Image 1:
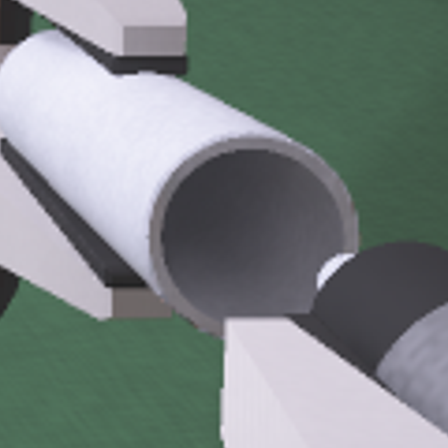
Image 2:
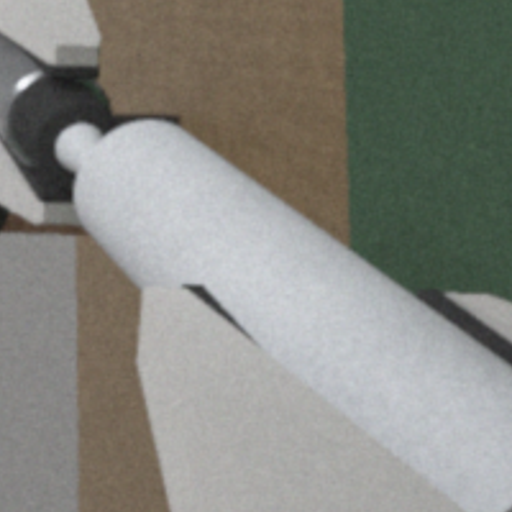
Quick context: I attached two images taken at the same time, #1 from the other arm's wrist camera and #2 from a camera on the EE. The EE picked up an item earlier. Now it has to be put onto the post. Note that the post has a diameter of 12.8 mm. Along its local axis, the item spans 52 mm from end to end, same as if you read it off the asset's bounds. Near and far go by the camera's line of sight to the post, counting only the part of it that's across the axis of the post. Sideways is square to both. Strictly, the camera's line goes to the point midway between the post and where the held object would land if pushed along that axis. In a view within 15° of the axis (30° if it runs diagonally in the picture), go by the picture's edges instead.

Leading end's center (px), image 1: (252, 238)
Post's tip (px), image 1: (346, 281)
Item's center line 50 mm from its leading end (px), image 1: (70, 102)
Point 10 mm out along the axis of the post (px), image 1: (278, 220)
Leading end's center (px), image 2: (139, 185)
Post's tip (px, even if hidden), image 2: (98, 167)
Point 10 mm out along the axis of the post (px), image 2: (128, 202)
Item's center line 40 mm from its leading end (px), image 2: (419, 435)
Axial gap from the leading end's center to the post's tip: 9.7 mm
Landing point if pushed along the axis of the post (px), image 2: (109, 152)
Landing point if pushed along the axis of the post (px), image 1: (315, 300)

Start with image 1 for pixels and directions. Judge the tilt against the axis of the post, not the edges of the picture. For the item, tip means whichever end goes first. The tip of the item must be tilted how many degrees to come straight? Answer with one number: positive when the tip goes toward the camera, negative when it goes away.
-6.8°

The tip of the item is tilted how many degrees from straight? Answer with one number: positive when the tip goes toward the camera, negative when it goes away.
+6.8°

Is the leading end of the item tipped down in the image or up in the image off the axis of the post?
Up

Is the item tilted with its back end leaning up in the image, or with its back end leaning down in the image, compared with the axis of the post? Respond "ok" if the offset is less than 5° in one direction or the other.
ok

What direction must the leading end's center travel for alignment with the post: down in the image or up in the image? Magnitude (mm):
Up, 2.3 mm

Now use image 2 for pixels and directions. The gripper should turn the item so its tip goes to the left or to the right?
So the tip goes to the right.

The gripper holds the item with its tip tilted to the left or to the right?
The tip is tilted to the left.
